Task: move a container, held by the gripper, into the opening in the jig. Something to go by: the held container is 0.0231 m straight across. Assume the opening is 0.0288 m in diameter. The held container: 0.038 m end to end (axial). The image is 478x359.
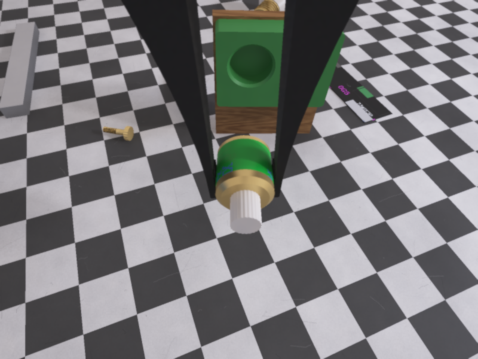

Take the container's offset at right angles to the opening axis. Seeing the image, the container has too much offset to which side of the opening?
The left
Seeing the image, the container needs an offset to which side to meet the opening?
The right
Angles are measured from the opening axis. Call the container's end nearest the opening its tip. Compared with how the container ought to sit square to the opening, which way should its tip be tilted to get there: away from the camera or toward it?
Toward it
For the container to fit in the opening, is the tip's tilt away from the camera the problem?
Yes
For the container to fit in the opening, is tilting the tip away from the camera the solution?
No
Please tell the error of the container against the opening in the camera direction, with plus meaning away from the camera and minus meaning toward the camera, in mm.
-18.8 mm
